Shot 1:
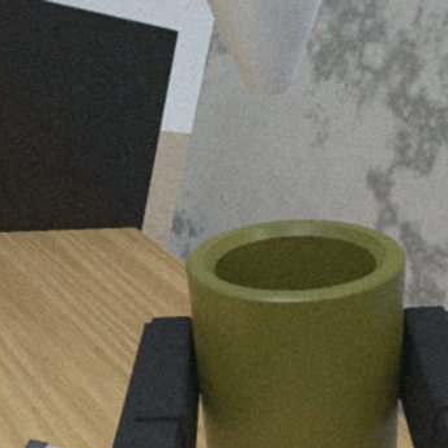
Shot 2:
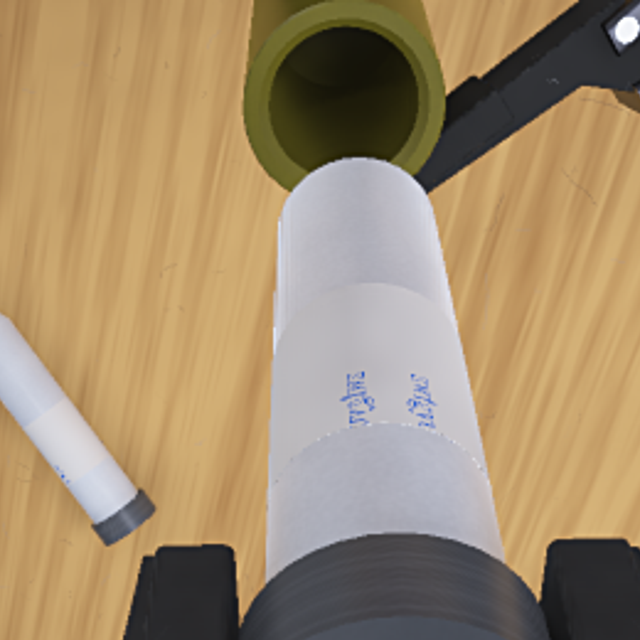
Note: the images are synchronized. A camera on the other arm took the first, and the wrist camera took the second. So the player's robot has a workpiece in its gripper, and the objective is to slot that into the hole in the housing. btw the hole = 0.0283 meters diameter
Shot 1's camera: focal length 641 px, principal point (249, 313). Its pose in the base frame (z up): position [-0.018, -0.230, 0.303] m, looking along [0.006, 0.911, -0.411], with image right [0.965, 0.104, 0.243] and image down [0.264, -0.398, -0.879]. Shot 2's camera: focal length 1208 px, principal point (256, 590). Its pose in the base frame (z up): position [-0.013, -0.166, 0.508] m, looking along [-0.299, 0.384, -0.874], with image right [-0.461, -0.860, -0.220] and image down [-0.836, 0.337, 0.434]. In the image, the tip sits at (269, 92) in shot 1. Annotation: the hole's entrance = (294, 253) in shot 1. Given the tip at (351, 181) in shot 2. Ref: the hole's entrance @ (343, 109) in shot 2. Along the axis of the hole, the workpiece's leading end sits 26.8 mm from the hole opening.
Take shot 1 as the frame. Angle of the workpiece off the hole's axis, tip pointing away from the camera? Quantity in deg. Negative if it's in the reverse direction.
0
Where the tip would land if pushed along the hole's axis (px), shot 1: (276, 251)
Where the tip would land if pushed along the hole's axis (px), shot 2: (347, 126)
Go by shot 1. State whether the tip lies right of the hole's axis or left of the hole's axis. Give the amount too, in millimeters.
Left, 3.0 mm
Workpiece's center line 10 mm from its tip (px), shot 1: (266, 22)
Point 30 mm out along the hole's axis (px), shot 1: (288, 70)
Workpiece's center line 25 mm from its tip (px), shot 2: (356, 243)
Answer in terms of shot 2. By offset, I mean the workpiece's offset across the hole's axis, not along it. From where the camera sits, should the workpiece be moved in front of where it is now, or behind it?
in front
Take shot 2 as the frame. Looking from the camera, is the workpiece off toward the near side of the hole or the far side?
Far side
